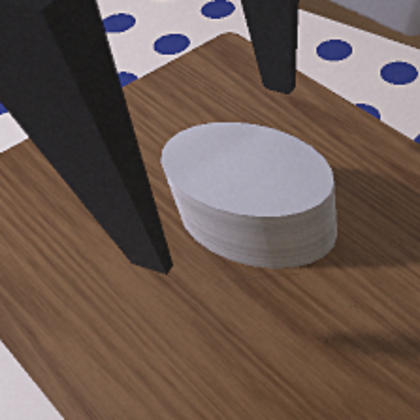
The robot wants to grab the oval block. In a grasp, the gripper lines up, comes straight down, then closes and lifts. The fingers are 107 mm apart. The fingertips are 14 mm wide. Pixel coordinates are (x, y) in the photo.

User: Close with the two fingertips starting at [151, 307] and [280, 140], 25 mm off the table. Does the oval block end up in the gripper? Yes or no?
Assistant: Yes
